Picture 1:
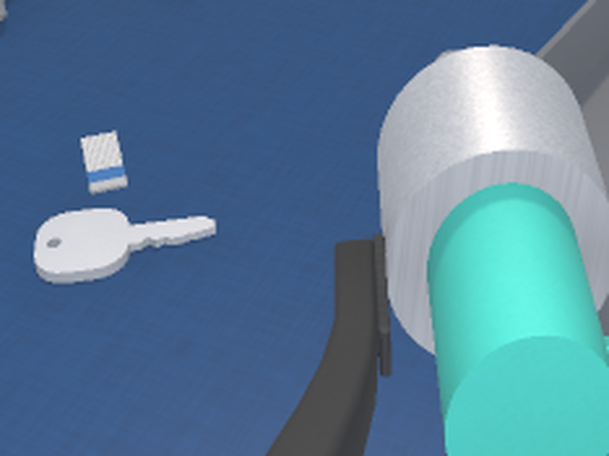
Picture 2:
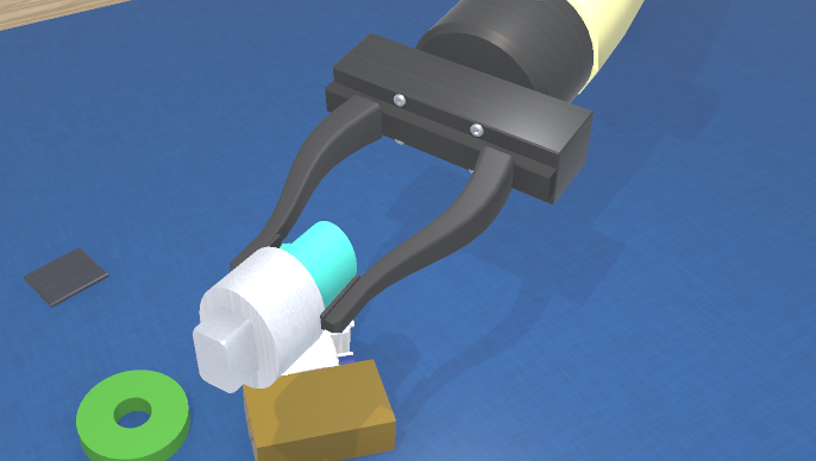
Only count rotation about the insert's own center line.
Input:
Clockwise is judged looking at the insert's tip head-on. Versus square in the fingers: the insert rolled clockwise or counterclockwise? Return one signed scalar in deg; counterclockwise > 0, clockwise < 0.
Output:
6
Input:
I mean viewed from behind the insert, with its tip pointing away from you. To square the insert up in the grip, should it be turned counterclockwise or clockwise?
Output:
Counterclockwise
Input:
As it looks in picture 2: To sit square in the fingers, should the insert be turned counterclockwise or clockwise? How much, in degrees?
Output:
6 degrees clockwise
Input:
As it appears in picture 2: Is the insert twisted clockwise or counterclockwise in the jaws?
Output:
Counterclockwise
